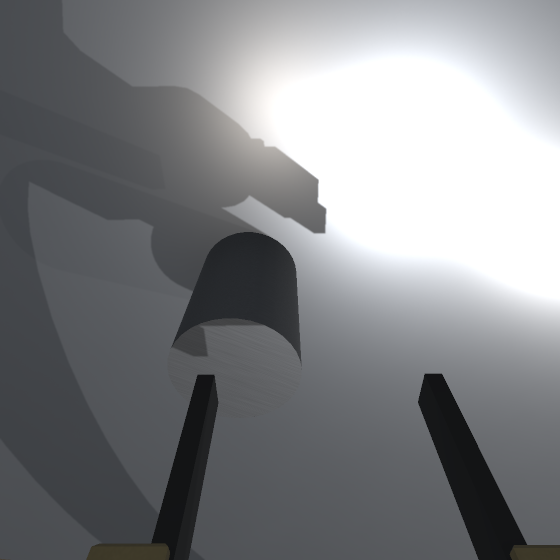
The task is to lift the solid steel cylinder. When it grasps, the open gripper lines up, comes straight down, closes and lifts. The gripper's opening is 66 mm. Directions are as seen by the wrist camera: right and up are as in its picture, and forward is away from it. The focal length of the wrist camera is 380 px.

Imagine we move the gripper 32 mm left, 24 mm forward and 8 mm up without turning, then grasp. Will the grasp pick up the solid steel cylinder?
Yes.

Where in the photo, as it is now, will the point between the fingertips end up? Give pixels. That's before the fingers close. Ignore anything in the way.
(230, 349)
